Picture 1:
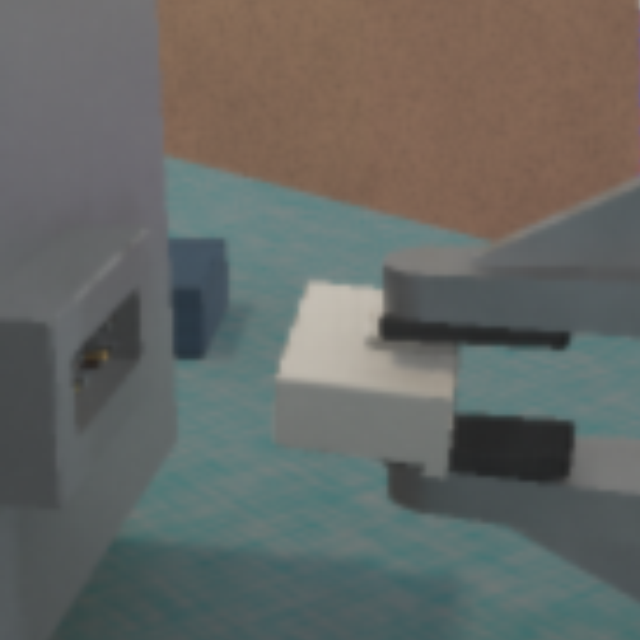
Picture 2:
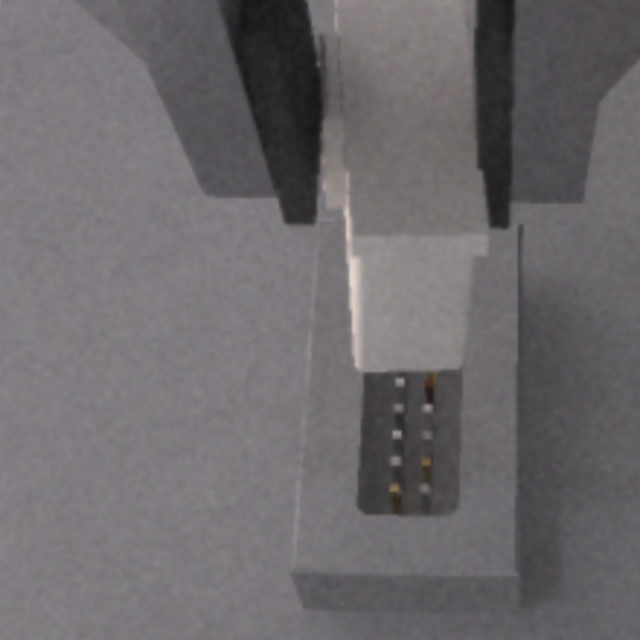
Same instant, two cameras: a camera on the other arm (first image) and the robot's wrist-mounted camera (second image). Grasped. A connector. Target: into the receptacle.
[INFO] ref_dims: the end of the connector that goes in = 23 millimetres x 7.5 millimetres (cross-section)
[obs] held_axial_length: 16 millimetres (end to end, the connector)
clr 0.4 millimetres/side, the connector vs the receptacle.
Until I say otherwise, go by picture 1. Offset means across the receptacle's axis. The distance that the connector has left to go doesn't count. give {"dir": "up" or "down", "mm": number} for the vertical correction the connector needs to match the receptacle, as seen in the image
{"dir": "down", "mm": 0.7}
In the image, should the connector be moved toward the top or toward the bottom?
Bottom
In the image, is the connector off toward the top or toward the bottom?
Top
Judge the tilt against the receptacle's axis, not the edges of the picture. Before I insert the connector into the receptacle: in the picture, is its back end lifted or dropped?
Dropped
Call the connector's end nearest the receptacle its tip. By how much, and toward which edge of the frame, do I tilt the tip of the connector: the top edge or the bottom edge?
4° toward the bottom edge
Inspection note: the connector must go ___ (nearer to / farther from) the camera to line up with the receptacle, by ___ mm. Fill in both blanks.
Nearer to, 1.8 mm
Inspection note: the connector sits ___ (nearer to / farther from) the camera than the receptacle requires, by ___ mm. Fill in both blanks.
Farther from, 1.8 mm
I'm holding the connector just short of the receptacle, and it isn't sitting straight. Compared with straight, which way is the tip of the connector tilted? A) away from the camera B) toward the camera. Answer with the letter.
B
